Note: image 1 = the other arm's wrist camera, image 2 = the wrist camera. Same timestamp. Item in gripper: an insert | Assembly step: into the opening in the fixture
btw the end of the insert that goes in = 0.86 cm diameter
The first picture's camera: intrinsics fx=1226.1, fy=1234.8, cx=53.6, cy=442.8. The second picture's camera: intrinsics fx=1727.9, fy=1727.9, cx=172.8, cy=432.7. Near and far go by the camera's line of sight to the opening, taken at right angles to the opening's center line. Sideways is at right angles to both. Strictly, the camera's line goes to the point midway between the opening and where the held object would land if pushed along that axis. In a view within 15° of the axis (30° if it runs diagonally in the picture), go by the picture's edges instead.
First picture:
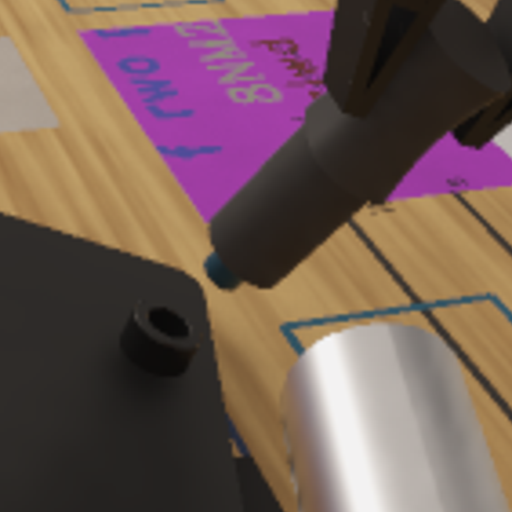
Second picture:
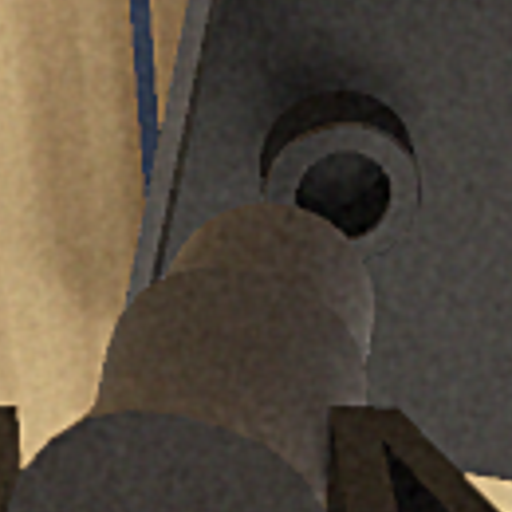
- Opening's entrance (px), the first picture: (169, 322)
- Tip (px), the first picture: (220, 274)
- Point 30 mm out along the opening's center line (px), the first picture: (237, 197)
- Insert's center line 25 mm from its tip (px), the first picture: (306, 191)
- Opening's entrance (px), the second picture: (343, 197)
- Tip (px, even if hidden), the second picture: (278, 280)
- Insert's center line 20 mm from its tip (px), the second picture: (251, 352)
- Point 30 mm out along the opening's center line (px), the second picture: (373, 365)
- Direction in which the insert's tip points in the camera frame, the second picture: [0.16, -0.37, 0.92]
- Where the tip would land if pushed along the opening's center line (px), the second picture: (272, 220)
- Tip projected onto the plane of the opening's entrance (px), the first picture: (194, 319)
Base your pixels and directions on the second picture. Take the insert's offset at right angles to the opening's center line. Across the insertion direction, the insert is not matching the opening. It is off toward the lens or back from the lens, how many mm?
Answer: Back from the lens, 1.3 mm.
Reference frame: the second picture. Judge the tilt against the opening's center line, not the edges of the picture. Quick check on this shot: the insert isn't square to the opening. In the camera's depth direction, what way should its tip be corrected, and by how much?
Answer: Toward the camera, 14°
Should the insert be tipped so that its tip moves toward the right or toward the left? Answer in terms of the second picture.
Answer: Its tip should move toward the left.
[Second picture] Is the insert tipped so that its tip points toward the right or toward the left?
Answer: Its tip points toward the right.
